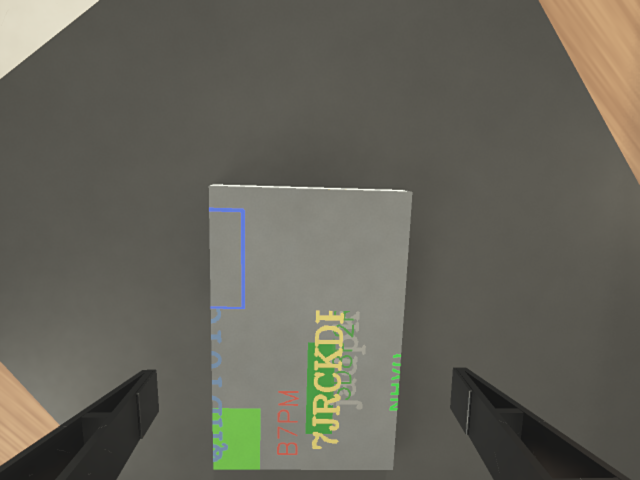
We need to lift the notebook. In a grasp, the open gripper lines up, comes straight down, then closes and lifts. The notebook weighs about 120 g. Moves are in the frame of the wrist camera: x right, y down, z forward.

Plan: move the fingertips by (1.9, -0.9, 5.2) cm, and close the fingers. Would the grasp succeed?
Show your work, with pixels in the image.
Open fingertips: (241, 331) and (455, 330)
Their height above the table: 0.6 cm
Way in: a finger hits the notebook at (238, 350).
Answer: No.

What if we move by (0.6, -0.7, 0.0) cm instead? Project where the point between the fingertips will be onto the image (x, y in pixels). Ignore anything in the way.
(324, 369)

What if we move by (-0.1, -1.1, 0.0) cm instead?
(304, 358)

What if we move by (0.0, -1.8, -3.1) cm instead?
(302, 366)

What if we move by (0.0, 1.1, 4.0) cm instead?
(309, 381)

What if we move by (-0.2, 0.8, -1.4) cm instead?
(299, 430)
